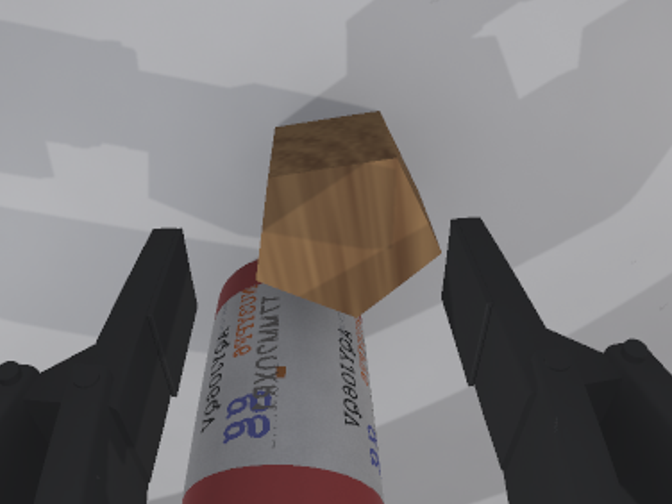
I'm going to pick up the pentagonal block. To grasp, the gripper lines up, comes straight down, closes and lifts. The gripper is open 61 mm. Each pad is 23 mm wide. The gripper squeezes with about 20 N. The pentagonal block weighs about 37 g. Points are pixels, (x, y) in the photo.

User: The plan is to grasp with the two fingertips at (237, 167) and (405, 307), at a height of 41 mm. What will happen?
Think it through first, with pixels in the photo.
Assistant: Way in: clear.
Between the pads: nothing. They close 7 mm short of it.
Answer: The fingers miss it, and close on air.
